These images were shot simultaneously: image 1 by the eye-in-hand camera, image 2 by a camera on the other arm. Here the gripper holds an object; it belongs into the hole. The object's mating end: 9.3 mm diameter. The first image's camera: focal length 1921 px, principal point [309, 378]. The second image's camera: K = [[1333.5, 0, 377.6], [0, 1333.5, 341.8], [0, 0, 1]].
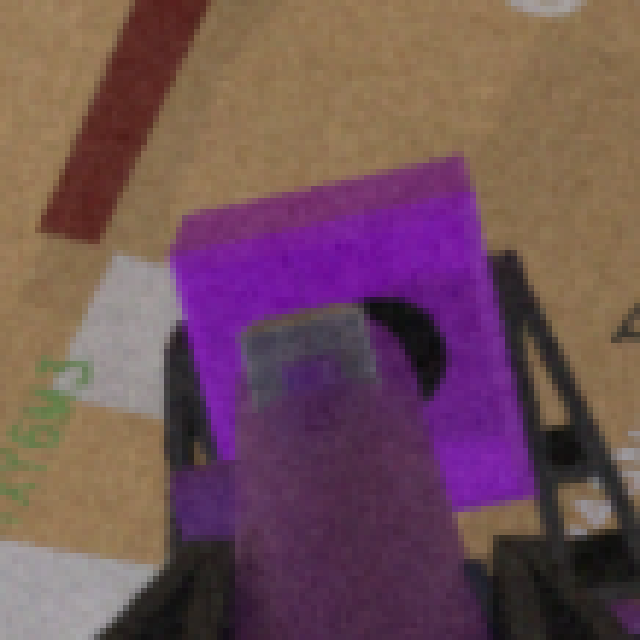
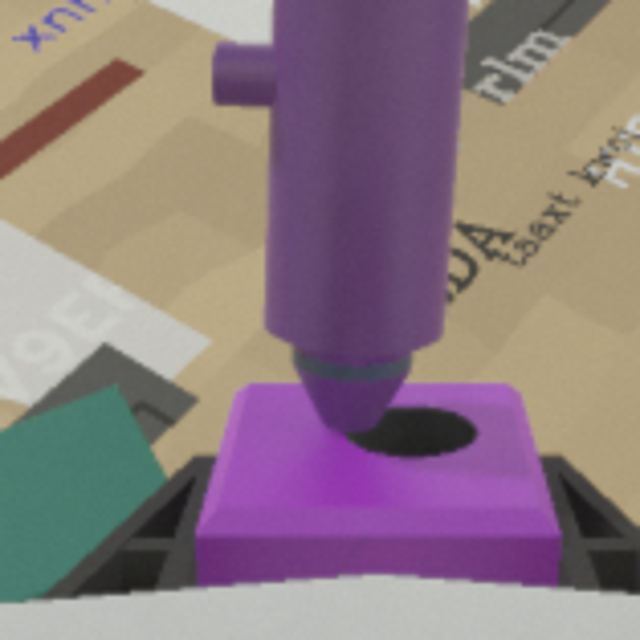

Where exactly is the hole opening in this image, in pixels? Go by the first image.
[382, 358]
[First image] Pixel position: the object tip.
[321, 364]
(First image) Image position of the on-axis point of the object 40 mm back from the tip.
[348, 563]
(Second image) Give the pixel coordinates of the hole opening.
[411, 430]
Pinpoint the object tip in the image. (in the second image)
[349, 420]
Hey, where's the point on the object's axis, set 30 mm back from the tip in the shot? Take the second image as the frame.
[369, 27]
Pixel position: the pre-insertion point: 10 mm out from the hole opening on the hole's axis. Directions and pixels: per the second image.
[412, 307]
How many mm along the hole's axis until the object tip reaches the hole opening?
0.5 mm
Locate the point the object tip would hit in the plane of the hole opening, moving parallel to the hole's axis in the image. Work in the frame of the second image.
[349, 427]
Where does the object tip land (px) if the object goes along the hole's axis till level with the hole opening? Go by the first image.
[321, 362]
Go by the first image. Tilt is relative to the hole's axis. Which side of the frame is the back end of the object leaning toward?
Right
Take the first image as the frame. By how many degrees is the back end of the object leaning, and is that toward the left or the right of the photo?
3°, toward the right.
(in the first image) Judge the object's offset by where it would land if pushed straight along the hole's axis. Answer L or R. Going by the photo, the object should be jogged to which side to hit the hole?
R
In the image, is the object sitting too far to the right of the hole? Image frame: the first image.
No
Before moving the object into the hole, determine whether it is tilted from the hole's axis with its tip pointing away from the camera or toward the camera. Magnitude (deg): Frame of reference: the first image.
0°
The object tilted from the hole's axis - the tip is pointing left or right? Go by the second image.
Left
